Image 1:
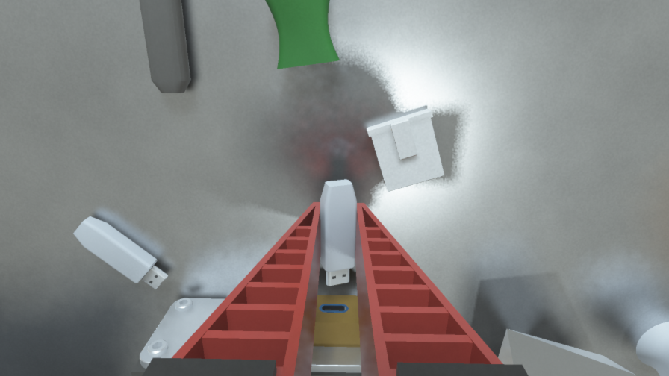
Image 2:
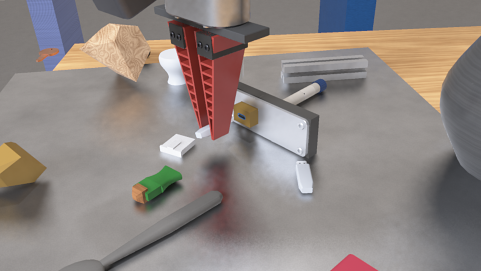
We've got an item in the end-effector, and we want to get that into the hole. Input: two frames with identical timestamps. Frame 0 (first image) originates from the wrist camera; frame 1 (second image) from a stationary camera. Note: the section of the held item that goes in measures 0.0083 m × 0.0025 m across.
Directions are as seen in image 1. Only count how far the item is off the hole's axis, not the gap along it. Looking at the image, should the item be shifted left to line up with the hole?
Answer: Yes
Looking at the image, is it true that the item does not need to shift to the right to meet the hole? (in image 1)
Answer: Yes
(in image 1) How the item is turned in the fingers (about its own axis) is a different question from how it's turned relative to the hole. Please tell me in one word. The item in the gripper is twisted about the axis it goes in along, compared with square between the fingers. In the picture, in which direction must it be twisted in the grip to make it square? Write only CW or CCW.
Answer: CW
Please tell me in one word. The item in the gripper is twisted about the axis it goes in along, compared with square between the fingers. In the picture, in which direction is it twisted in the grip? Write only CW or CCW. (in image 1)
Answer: CCW
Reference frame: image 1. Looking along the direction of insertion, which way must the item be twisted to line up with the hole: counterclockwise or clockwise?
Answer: clockwise
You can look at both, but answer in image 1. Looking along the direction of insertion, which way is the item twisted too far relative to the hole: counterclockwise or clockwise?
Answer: counterclockwise
